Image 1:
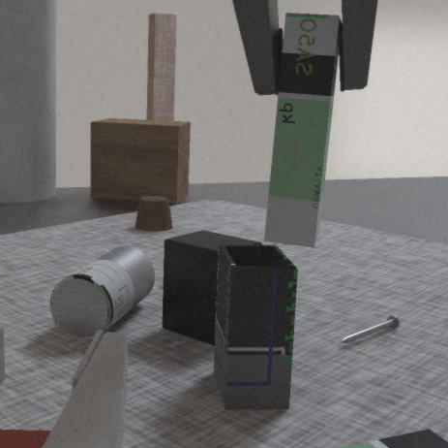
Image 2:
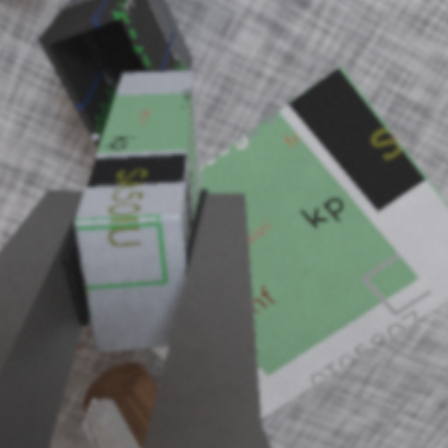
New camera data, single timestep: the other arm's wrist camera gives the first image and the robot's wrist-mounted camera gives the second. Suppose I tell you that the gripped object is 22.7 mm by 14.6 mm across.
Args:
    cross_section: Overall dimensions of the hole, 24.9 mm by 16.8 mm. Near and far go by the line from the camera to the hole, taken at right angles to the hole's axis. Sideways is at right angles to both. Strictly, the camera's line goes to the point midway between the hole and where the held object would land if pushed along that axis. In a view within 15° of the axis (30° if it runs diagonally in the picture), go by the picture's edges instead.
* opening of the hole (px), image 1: (256, 255)
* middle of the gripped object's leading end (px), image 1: (292, 236)
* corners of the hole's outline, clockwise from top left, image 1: (224, 245), (273, 246), (290, 266), (236, 266)
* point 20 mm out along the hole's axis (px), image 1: (259, 194)
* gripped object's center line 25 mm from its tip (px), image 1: (301, 156)
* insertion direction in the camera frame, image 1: [-0.03, 0.98, 0.19]
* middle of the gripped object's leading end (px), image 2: (163, 121)
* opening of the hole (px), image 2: (110, 82)
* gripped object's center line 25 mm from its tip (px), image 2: (155, 170)
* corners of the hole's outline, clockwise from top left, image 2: (48, 44), (120, 18), (169, 118), (101, 142)
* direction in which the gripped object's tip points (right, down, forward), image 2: [-0.14, -0.45, 0.88]
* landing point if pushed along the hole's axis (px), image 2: (167, 107)
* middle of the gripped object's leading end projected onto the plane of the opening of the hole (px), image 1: (291, 263)
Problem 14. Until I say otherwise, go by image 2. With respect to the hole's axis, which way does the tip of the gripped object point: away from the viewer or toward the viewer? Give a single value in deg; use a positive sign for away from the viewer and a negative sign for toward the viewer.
2
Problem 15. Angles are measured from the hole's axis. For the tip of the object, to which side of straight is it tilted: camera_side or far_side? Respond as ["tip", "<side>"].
["tip", "far_side"]
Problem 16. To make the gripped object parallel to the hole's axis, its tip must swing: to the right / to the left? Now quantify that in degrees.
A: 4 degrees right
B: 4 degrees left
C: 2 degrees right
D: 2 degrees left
C
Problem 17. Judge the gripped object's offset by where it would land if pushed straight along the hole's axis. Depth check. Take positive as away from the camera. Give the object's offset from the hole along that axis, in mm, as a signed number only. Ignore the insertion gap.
+1
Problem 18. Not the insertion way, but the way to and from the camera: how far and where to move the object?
1 mm closer to the camera
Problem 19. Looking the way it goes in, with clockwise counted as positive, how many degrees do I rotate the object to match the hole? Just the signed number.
-19
